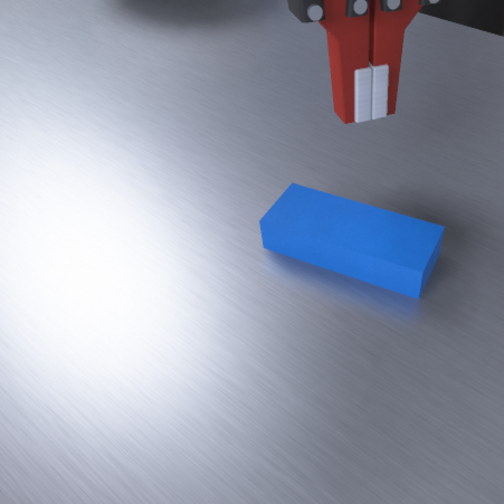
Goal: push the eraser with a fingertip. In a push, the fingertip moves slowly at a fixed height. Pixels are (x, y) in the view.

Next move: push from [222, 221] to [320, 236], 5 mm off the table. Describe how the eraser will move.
It slides along with almost no turn.
